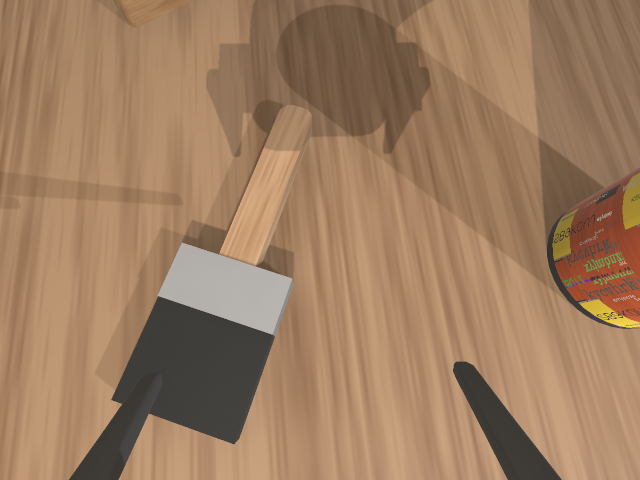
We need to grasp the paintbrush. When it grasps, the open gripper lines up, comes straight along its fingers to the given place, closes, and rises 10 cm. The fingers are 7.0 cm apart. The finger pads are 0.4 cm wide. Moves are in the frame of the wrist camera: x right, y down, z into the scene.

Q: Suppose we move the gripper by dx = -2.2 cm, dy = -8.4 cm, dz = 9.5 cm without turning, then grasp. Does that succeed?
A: No

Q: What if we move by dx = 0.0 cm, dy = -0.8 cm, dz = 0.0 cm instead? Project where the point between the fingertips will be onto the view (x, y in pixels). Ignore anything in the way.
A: [309, 337]

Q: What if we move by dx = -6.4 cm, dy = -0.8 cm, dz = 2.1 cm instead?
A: [91, 320]
